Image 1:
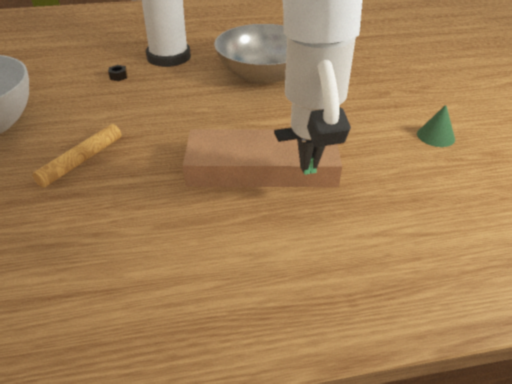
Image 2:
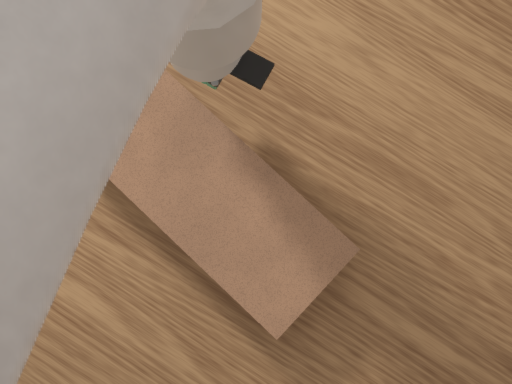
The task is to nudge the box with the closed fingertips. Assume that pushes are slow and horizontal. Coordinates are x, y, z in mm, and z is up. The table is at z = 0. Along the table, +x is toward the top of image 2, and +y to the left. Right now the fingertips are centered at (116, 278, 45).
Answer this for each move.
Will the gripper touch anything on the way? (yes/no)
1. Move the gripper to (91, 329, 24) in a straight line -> yes
